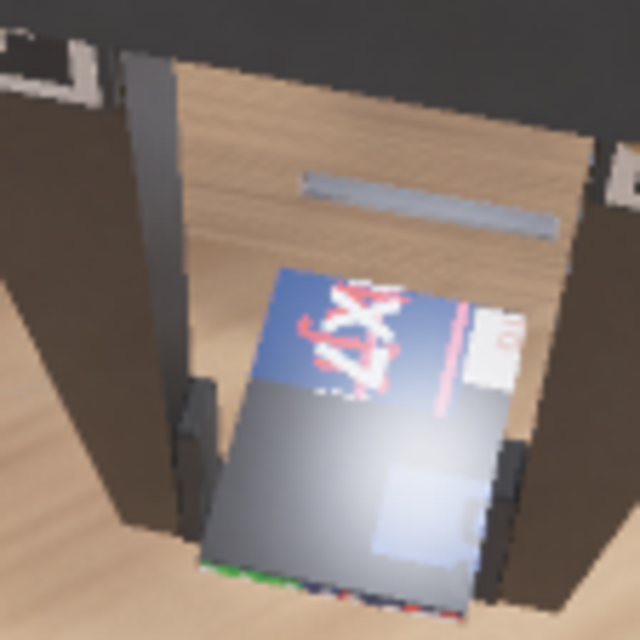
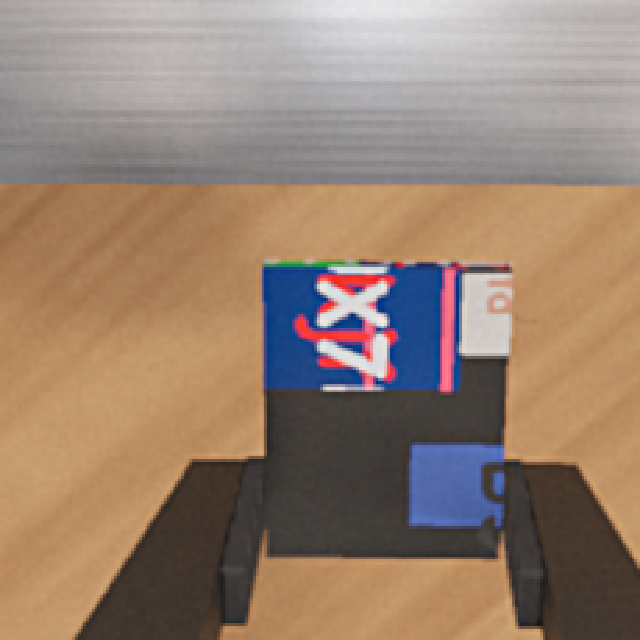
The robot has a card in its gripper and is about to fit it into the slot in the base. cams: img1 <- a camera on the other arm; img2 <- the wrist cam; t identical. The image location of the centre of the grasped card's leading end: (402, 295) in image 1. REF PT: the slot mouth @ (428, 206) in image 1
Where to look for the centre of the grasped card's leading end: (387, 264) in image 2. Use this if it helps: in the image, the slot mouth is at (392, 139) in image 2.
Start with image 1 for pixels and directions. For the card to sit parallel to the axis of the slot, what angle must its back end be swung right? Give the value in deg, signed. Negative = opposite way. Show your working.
Leading end at (402, 295)
30 mm back along its center line: (335, 572)
If it were straight, that would be at (340, 569)
The difference has a component of 3.4 px left
At about 11.43 px/mm, that's 3.4 / 11.43 = 0.3 mm
Its back end leans asin(0.3 / 30) = 1° that way, so its leading end points right
So: 1
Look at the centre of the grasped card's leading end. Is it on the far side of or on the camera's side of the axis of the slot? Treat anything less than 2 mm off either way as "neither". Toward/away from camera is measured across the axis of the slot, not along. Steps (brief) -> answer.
Image 1: leading end at (402, 295), slot at (428, 206)
Image 2: leading end at (387, 264), slot at (392, 139)
Let g be the gap along the axis, d the offset away from image 1's camera, and s the offset to the right in image 1
s ≈ -0.5 mm
In image 1 it looks 8.8 mm out along the axis: 0.79 g + 0.61 d = 8.8
In image 2 it looks 12.0 mm out along the axis: 0.97 g - 0.22 d - 0.02 s = 12.0
Solving: g = 12.1 mm, d = -1.2 mm
So: neither
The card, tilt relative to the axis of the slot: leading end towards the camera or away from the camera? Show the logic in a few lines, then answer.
Leading end at (402, 295)
30 mm back along its center line: (335, 572)
If it were straight, that would be at (340, 569)
The difference has a component of 4.8 px away from the camera
At about 5.25 px/mm, that's 4.8 / 5.25 = 0.9 mm
Its back end leans asin(0.9 / 30) = 2° that way, so its leading end points towards the camera
So: Towards
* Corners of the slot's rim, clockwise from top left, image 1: (304, 173), (555, 218), (551, 238), (303, 194)
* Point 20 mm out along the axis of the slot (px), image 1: (390, 370)
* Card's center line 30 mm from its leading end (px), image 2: (383, 537)
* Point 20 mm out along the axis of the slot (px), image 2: (391, 336)
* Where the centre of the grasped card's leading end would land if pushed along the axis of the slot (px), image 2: (387, 142)
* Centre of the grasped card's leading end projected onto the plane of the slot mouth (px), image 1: (425, 197)
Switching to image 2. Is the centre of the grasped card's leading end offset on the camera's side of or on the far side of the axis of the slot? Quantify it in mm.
Camera's side, 1.2 mm
